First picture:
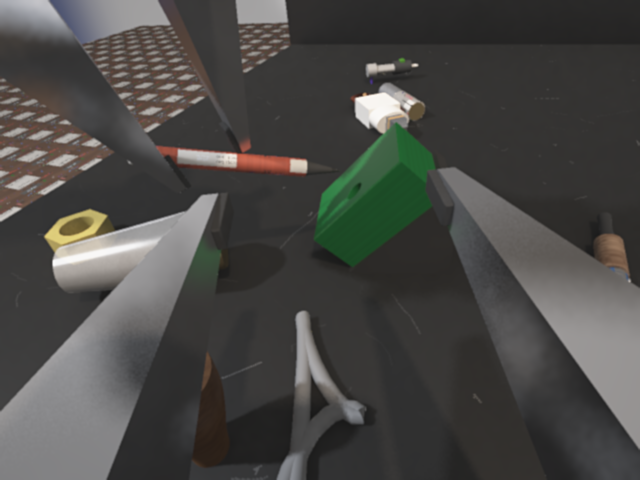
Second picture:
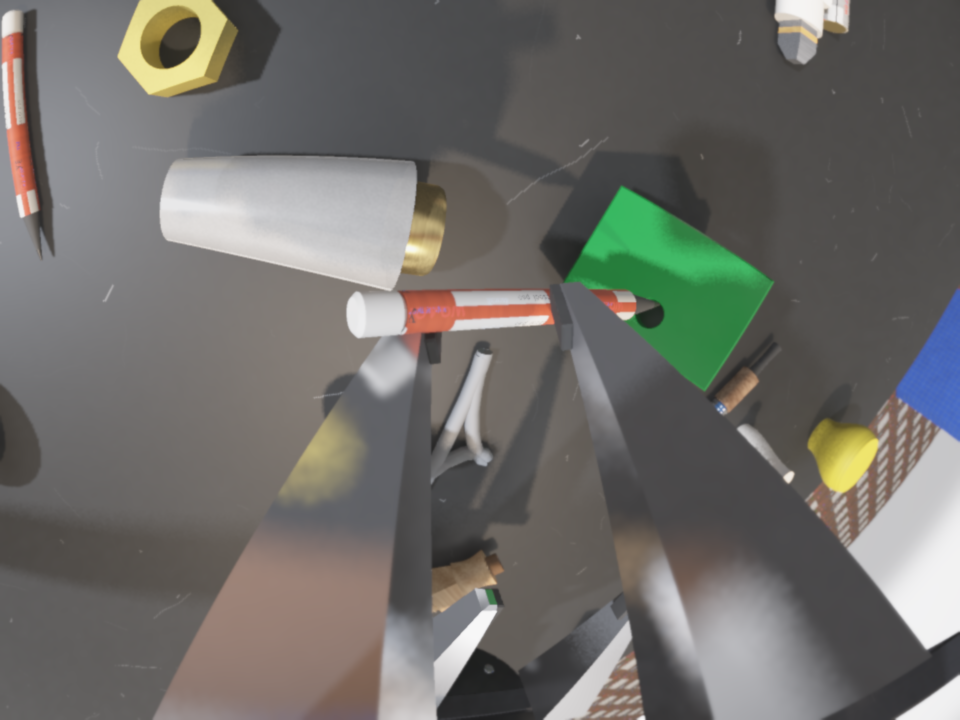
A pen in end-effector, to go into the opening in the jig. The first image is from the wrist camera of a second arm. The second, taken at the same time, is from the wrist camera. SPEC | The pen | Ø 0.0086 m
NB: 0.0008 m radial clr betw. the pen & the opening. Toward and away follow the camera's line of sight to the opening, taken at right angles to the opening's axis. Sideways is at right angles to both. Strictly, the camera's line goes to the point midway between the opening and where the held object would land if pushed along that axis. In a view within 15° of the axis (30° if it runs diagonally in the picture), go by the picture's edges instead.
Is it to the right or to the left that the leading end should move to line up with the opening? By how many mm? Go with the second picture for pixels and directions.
3.7 mm left

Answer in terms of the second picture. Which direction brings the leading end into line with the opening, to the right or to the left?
Left

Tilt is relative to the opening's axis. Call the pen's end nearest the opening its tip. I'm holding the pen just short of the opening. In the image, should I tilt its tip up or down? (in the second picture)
Down

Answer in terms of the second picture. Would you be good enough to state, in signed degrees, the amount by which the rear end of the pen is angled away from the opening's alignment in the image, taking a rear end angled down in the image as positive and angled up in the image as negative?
+3°

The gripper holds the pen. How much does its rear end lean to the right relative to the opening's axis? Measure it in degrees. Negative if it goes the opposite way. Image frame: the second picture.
-32

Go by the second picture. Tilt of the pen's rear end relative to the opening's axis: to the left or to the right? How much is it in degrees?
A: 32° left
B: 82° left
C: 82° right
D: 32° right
A

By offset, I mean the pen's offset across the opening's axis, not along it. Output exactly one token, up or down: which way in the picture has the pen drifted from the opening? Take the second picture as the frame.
up

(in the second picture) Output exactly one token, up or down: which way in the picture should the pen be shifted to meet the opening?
down
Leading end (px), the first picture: [339, 170]
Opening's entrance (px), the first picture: [354, 191]
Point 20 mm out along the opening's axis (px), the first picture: [324, 167]
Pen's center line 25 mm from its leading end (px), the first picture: [291, 167]
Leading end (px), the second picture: [659, 304]
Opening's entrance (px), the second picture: [649, 313]
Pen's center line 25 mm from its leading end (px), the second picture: [609, 304]
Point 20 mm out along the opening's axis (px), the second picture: [646, 311]
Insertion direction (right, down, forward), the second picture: [0.39, -0.07, 0.92]
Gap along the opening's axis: 11.9 mm
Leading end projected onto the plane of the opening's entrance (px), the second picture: [659, 305]
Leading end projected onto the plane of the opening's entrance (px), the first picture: [356, 184]
